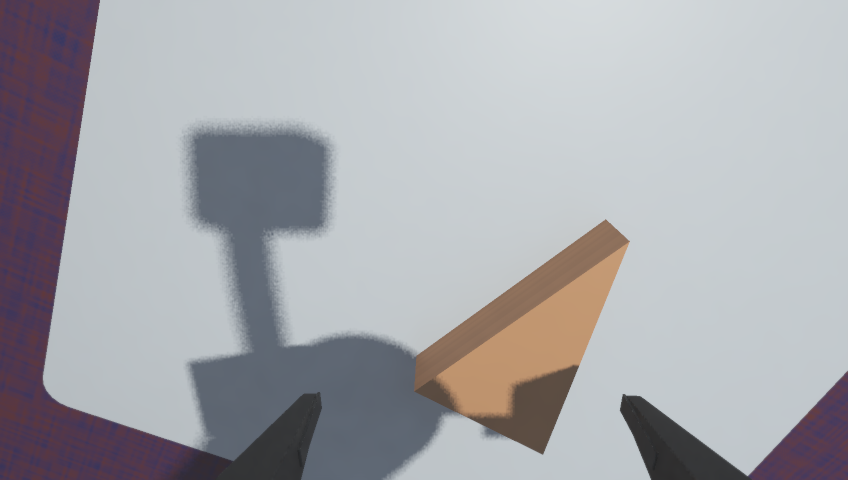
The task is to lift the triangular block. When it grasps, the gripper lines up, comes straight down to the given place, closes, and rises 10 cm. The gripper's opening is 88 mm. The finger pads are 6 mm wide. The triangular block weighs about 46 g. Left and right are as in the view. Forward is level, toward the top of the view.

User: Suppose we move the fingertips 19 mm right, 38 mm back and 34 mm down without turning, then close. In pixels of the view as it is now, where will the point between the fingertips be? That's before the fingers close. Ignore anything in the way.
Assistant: (507, 419)

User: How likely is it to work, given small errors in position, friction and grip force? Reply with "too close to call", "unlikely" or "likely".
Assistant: too close to call
